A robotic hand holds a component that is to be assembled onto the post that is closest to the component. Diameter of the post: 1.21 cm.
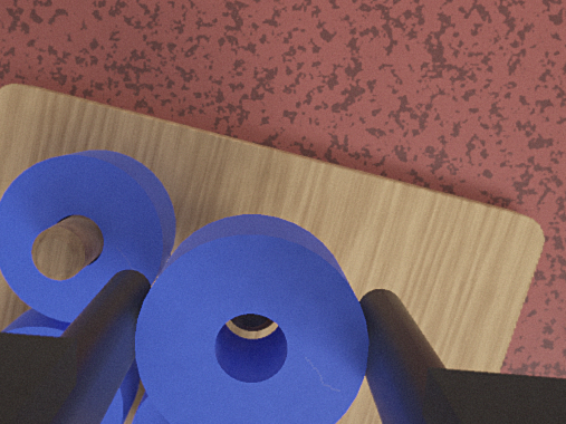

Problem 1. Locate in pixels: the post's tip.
[252, 309]
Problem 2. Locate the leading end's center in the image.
[252, 309]
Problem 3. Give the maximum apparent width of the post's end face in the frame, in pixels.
37 px
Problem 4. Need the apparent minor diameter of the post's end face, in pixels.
35 px
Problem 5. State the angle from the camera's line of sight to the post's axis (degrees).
22.1°
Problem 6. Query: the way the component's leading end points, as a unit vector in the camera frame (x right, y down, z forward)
[0.03, -0.13, 0.99]
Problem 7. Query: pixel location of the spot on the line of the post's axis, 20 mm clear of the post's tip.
[249, 352]
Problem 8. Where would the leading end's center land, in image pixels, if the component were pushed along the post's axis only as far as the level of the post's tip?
[252, 308]
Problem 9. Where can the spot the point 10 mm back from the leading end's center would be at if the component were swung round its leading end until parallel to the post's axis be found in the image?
[250, 329]
